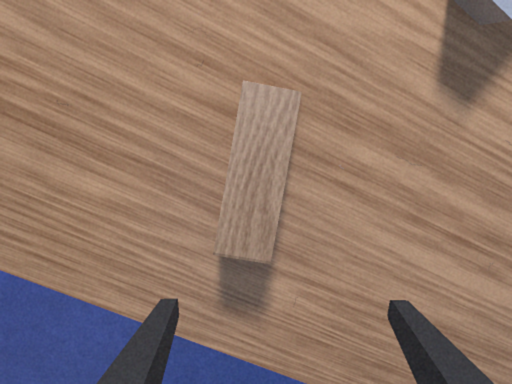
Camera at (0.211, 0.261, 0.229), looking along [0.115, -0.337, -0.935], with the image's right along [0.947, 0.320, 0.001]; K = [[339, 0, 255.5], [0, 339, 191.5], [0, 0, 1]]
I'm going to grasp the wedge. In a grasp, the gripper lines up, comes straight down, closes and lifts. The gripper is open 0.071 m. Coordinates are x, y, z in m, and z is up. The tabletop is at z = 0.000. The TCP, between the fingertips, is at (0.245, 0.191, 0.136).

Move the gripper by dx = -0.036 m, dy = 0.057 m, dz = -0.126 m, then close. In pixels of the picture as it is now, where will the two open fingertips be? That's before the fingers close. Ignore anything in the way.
(186, 82) and (302, 83)

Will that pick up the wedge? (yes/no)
no

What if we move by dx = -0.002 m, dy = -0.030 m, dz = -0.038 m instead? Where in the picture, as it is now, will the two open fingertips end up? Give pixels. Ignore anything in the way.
(176, 300) and (327, 301)
